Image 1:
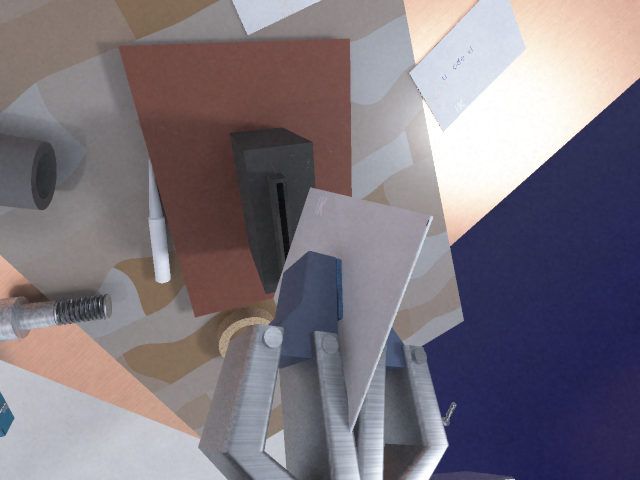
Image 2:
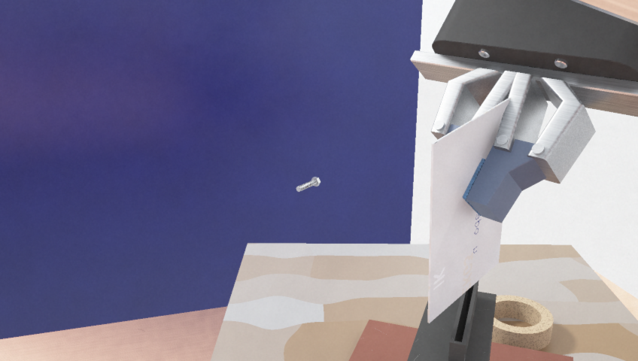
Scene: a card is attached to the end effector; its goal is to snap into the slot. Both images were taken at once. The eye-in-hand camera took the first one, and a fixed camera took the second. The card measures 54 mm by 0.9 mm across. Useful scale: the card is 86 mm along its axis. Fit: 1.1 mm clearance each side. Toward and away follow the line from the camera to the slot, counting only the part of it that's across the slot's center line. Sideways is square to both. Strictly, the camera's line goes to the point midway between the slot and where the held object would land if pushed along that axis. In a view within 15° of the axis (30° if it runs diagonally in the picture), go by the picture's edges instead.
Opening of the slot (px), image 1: [285, 239]
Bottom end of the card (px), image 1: [292, 244]
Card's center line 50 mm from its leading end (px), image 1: [330, 279]
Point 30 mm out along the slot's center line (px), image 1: [304, 269]
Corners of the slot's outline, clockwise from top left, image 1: [276, 183], [282, 182], [294, 287], [288, 288]
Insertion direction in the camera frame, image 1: [-0.33, -0.41, 0.85]
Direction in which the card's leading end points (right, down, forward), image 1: [-0.32, -0.22, 0.92]
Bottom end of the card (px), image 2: [465, 291]
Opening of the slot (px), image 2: [465, 307]
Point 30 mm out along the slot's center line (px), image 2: [470, 248]
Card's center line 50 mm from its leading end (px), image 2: [470, 197]
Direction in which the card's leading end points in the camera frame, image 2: [0.07, 0.86, 0.50]
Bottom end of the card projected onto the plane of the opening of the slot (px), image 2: [463, 309]
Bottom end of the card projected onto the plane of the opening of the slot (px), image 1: [287, 236]
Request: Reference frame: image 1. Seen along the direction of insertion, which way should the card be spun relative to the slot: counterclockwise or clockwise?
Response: It should be spun counterclockwise.
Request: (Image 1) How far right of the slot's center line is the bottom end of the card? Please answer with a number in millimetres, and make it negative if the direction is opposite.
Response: 1.3
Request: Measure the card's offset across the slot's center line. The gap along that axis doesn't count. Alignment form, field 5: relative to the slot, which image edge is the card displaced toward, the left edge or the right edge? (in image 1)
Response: Right edge
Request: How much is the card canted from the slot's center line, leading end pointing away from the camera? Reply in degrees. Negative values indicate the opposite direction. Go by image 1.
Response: 11
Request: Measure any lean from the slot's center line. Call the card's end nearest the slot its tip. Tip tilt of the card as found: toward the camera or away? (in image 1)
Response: As found, the tip is tilted 11° away from the camera.
